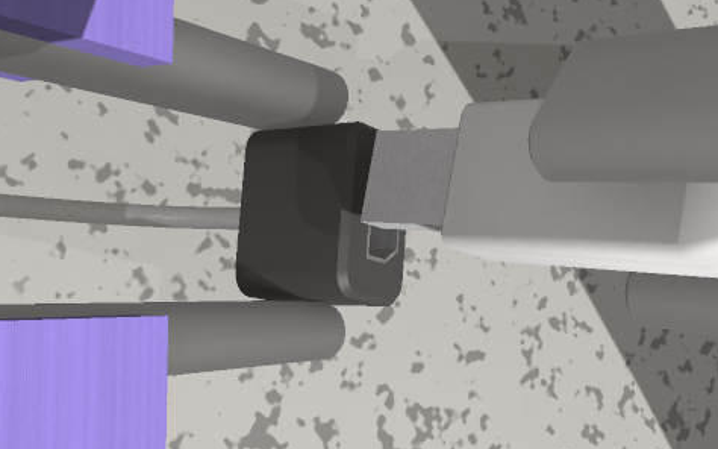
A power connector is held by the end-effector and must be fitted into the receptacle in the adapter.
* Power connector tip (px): x=385, y=182
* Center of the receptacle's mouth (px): x=385, y=214
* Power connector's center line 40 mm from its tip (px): x=633, y=184
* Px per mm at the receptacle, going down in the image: 6.6
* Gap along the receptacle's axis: 3.9 mm
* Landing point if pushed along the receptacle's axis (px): x=362, y=183
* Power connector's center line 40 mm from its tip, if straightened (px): x=664, y=167
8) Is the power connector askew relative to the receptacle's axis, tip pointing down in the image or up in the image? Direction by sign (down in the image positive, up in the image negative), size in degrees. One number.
-3
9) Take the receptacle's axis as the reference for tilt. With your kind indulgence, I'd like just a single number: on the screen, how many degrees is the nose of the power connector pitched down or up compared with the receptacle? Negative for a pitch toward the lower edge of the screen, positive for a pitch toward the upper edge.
+3°
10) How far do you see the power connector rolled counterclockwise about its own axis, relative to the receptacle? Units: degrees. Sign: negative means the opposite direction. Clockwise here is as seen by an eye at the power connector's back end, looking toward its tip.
-3
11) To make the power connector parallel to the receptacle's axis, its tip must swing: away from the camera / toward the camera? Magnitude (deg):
Toward, 13°
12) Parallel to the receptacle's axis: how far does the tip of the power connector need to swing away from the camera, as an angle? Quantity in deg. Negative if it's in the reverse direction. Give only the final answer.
-13
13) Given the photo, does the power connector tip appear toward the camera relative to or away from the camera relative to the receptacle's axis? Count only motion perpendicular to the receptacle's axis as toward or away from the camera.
Toward
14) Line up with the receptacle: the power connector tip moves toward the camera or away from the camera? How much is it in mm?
Away, 6.2 mm
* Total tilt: 13°
